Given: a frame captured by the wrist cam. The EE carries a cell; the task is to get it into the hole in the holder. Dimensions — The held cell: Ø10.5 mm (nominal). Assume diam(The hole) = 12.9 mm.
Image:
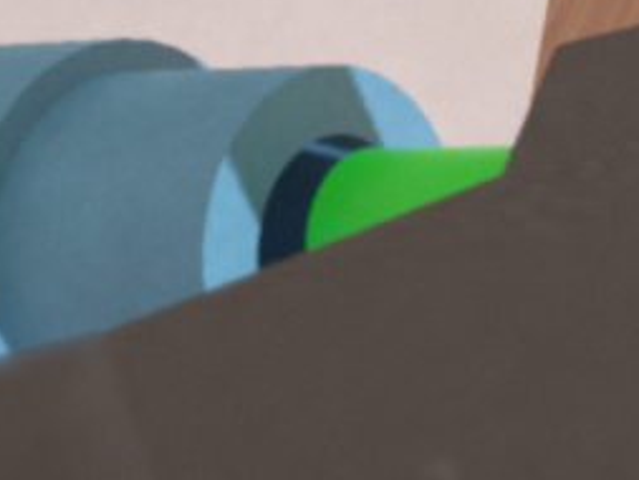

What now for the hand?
It's lined up and straight, so guide it straight in.
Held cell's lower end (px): (367, 243)
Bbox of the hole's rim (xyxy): [257, 134, 417, 369]
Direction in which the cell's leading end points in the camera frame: [-0.85, 0.08, 0.52]
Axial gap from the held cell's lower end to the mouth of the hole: 1.2 mm
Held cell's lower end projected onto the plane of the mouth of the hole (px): (350, 243)
